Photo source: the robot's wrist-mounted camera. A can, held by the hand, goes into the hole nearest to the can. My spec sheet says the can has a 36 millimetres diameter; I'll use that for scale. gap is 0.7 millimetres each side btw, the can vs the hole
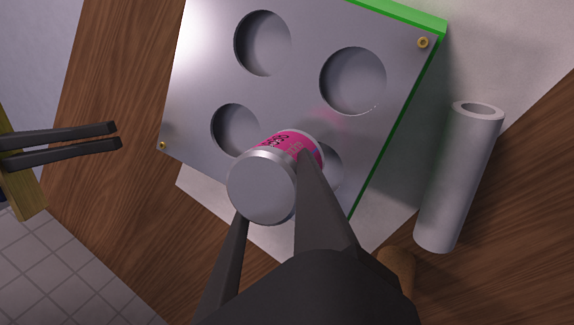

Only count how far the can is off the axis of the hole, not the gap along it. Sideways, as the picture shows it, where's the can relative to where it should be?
Too far left
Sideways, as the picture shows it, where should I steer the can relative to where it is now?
Further right
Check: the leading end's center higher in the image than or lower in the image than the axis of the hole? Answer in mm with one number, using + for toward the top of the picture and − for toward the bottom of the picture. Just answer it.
11.7
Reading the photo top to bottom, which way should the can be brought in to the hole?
Toward the bottom
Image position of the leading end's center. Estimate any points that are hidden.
(294, 159)
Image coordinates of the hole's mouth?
(313, 170)
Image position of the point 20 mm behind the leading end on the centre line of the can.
(282, 170)
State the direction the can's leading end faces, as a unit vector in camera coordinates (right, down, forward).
[0.33, -0.29, 0.90]
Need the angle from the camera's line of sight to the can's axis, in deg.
25
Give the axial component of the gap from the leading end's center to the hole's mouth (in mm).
18.6
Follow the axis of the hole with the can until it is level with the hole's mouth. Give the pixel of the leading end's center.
(304, 151)
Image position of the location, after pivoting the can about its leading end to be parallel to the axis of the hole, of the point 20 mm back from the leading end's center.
(281, 170)
